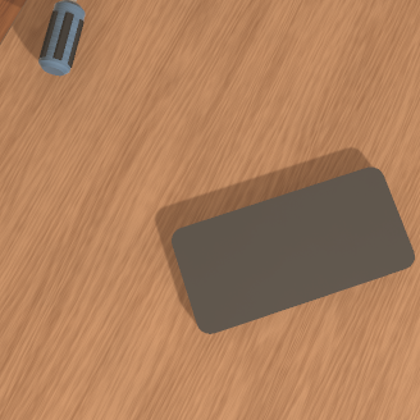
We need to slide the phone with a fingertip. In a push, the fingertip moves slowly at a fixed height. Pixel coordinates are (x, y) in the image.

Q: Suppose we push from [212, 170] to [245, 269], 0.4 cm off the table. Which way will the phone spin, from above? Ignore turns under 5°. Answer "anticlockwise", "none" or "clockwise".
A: anticlockwise
